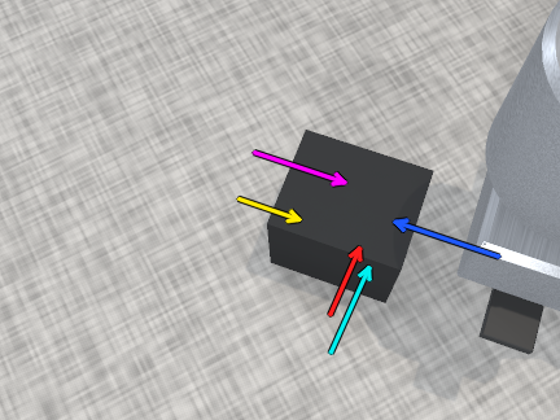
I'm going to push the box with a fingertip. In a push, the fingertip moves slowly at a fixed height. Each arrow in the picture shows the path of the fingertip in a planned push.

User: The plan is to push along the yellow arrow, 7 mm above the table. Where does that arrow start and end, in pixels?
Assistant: From [239, 198] to [299, 219]

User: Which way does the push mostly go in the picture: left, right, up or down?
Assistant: right

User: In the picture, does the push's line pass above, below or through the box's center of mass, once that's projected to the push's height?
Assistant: Through it

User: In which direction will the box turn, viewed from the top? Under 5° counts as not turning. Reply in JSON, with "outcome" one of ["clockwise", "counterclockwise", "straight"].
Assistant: {"outcome": "straight"}
